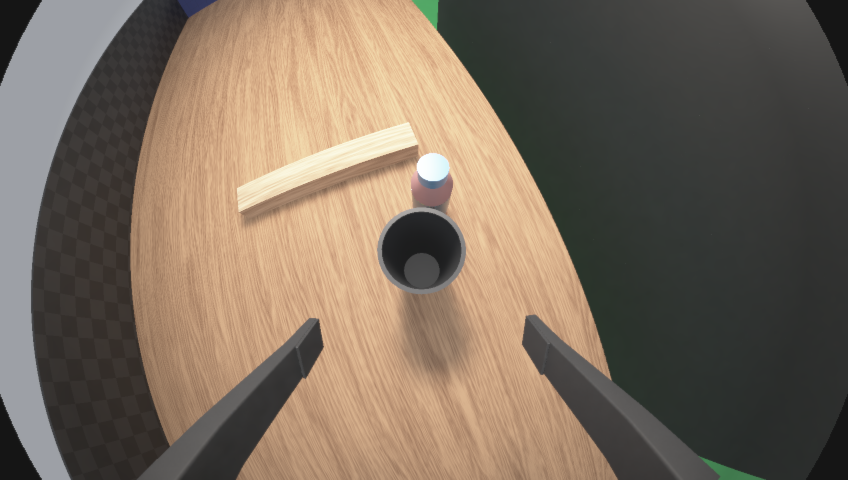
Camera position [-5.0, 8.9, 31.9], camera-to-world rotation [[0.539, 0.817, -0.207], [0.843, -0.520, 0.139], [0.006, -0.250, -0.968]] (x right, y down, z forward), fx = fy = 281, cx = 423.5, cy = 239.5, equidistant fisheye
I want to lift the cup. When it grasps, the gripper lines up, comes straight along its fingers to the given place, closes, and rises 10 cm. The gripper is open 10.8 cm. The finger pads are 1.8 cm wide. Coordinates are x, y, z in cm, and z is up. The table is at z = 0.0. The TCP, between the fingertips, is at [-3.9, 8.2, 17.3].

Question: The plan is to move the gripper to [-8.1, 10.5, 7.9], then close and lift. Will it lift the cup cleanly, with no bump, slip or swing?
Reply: Yes

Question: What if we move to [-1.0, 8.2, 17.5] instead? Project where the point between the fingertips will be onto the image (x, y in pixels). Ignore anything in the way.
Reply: [453, 382]

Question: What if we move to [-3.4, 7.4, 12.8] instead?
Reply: [417, 341]

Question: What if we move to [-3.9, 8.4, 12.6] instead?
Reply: [425, 327]

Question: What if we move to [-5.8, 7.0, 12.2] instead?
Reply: [393, 314]

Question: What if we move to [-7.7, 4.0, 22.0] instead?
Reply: [277, 313]

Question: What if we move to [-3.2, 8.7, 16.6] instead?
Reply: [437, 339]

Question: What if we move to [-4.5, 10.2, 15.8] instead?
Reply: [447, 304]

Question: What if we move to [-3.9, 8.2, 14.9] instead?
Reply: [422, 332]
